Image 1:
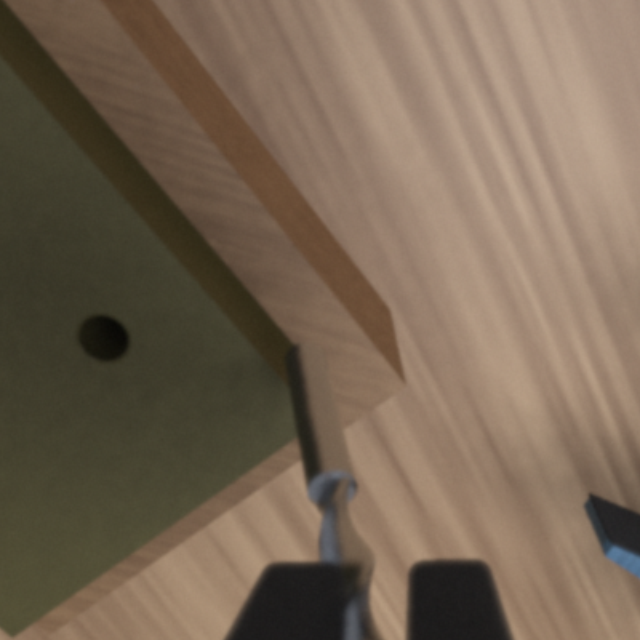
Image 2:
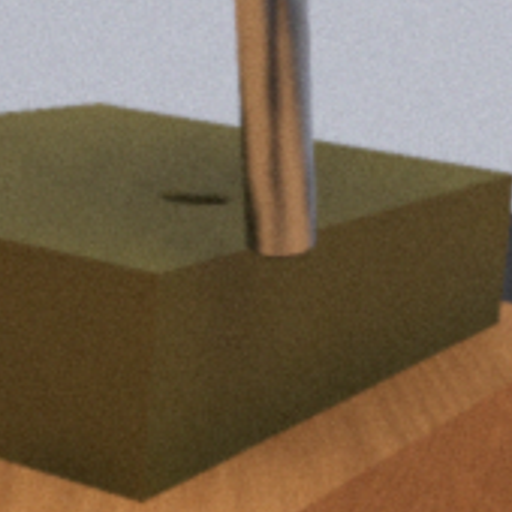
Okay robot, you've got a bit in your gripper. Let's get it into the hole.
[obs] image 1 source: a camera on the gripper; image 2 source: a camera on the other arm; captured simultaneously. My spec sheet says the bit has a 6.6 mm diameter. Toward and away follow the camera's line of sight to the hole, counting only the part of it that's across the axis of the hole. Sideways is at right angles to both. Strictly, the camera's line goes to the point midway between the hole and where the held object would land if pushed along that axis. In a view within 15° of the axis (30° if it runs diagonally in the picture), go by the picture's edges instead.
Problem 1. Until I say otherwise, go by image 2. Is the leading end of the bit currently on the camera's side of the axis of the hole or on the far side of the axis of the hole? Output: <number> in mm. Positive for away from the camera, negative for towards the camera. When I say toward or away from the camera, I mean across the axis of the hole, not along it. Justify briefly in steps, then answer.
Image 2: leading end at [281, 247], hole at [195, 197]
Image 1: leading end at [304, 357], hole at [103, 339]
Let g be the gap along the axis, d the offset away from image 2's camera, and s the offset to the right in image 2
s ≈ 9.1 mm
In image 2 it looks -4.2 mm out along the axis: 0.98 g + 0.19 d - 0.01 s = -4.2
In image 1 it looks 26.1 mm across the axis (right is positive): -0.95 d - 0.32 s = 26.1
Solving: g = 1.7 mm, d = -30.5 mm
Final answer: -30.5
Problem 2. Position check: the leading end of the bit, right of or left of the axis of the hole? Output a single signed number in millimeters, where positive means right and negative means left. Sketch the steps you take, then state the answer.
Leading end at [281, 247], hole at [195, 197]
Gap along the axis ≈ 1.7 mm
Pushed straight in, it lands at [279, 265]
Its miss has a component of 88.8 px right
Scale that way ≈ 9.72 px/mm
Offset = 88.8 / 9.72 = 9.1 mm
Final answer: 9.1
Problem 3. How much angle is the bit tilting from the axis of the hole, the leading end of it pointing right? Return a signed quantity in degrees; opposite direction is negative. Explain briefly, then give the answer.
Leading end at [281, 247]
20 mm back along its center line: [273, 41]
If it were straight, that would be at [299, 35]
The difference has a component of 26.9 px left
At about 11.1 px/mm, that's 26.9 / 11.1 = 2.4 mm
Its rear end leans asin(2.4 / 20) = 7° that way, so its leading end points right
Final answer: 7
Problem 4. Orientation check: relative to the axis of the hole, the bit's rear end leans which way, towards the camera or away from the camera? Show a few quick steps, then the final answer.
If it were straight, the bit would be seen about 77° from end-on
It's seen about 66° from end-on
Its rear end leans 77 - 66 = 11° towards the camera, so its leading end points away from the camera
Final answer: Towards
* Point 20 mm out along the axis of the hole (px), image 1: [66, 387]
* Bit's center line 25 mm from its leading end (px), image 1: [324, 449]
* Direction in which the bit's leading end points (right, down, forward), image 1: [-0.21, -0.57, 0.80]
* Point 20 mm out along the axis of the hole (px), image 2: [209, 20]
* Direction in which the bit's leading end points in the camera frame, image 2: [0.01, 0.94, 0.34]
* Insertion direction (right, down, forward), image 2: [-0.09, 0.98, 0.15]
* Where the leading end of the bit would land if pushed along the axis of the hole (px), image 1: [305, 354]
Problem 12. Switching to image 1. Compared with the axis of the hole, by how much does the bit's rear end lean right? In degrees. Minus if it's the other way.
11
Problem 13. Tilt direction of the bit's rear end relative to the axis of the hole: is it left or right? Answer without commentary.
Right
